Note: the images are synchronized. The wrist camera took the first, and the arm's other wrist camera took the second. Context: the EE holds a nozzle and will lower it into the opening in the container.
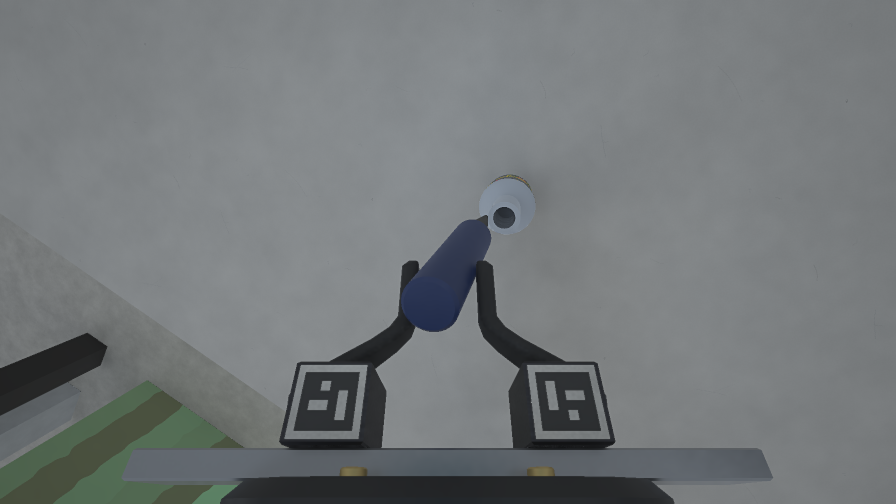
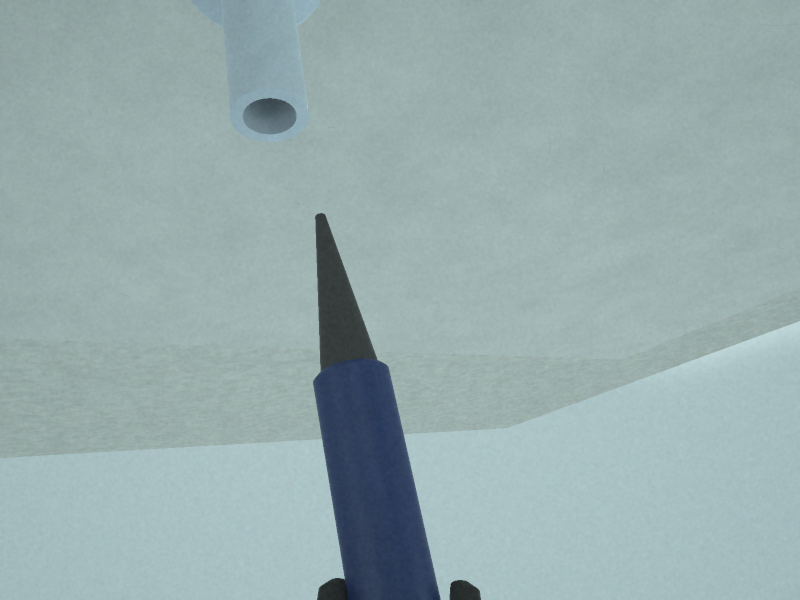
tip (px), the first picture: [485, 217]
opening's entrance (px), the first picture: [504, 217]
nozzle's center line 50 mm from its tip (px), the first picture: [467, 246]
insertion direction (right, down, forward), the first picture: [0.18, -0.24, 0.95]
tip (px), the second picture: [320, 216]
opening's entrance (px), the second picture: [269, 117]
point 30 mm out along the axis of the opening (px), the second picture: [281, 228]
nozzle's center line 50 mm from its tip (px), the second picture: [362, 432]
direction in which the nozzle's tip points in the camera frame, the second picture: [-0.22, -0.88, 0.43]
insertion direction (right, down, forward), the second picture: [-0.17, -0.91, 0.38]
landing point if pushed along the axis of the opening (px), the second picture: [307, 124]
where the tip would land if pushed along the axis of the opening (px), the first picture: [489, 210]

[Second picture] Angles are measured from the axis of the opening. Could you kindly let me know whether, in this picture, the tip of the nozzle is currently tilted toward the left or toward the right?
The tip is tilted toward the left.

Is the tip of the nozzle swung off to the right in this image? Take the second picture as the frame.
No.

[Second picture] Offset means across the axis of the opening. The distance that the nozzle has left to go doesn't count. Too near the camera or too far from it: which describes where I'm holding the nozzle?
Too far from it.

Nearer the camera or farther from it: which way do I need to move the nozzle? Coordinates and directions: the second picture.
Nearer the camera.

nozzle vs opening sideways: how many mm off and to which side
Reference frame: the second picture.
8.6 mm, right

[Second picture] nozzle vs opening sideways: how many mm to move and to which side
8.6 mm, left

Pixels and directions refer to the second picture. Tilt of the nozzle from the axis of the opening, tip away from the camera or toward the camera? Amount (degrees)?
away, 4°

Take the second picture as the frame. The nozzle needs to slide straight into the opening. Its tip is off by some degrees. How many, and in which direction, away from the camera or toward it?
4 degrees, away from the camera.
